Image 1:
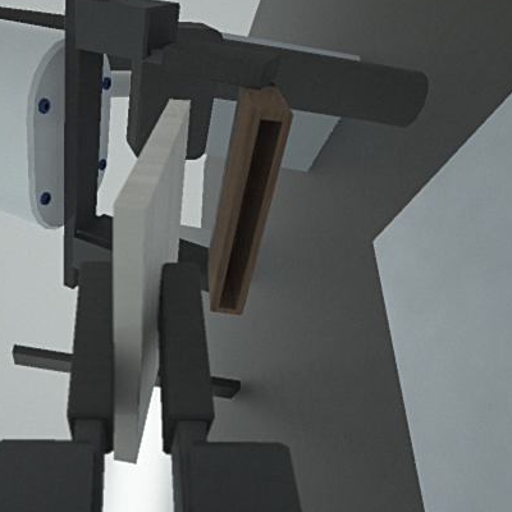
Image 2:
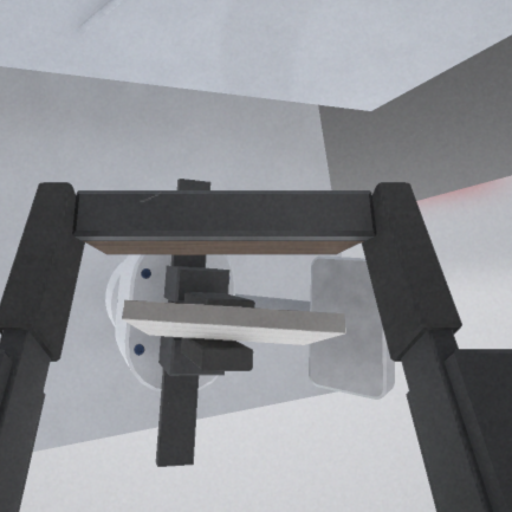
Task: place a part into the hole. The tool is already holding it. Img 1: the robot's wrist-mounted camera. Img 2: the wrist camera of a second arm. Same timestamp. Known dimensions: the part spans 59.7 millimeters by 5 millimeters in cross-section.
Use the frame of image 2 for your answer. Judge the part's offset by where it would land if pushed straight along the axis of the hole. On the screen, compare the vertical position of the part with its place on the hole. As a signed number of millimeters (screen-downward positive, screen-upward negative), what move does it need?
-21.2 mm

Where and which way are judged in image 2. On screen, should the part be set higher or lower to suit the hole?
higher

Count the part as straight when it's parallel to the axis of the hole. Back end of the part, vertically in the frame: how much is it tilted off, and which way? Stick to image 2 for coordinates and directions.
6°, down

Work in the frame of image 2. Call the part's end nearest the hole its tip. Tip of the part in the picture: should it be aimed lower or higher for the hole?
lower

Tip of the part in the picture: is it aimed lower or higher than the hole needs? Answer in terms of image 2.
higher

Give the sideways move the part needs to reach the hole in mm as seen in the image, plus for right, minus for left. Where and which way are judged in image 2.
-3.1 mm

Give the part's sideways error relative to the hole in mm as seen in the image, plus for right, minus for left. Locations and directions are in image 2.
+3.1 mm
